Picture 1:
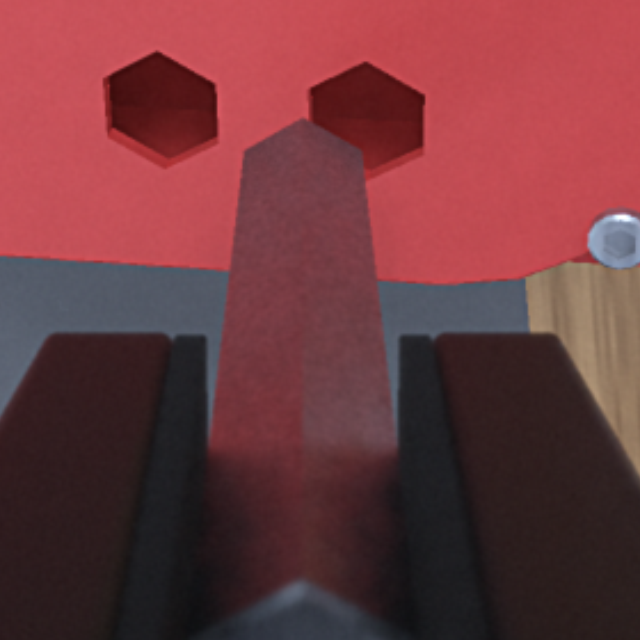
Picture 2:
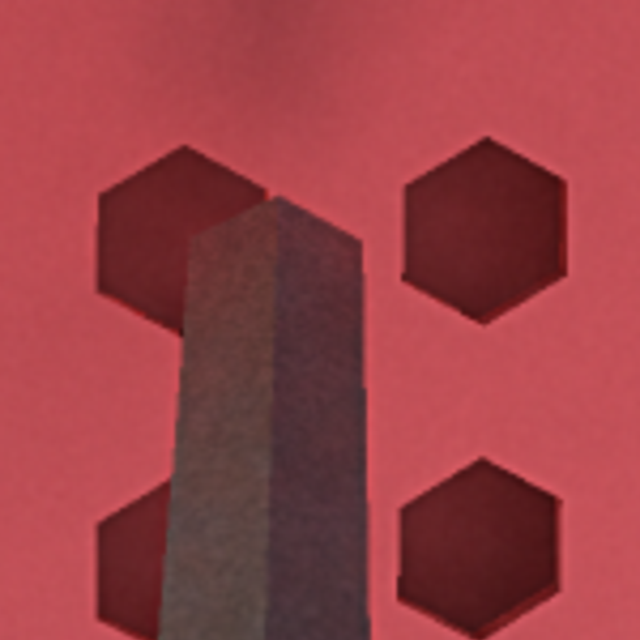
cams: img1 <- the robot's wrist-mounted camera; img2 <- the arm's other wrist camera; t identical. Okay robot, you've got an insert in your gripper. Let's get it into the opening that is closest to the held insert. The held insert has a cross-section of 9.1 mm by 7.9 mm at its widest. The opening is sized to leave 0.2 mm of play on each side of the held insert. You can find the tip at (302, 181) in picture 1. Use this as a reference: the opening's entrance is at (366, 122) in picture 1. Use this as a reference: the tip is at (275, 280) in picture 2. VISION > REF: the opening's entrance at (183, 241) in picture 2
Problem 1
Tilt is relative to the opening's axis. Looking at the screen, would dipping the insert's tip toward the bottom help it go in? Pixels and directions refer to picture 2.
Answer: Yes

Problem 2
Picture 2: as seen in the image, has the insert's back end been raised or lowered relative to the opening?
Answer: it's been lowered.

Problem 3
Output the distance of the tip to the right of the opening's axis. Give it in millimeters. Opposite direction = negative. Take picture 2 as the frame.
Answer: 3

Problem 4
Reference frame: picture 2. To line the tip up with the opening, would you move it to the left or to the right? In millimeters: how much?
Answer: 3 mm left

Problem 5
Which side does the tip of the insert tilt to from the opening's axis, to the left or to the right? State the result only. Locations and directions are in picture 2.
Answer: Right

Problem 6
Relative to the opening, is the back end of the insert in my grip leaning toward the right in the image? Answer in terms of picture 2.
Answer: No
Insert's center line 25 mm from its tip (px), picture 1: (302, 296)
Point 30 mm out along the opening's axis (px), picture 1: (300, 355)
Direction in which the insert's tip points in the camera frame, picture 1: [0.00, -0.29, 0.96]
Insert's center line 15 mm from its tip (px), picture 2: (270, 440)
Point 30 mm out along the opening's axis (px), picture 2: (276, 396)
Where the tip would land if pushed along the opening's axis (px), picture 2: (247, 238)
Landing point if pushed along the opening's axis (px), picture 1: (322, 120)

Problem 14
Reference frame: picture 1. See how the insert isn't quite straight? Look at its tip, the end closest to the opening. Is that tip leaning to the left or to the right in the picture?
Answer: Left
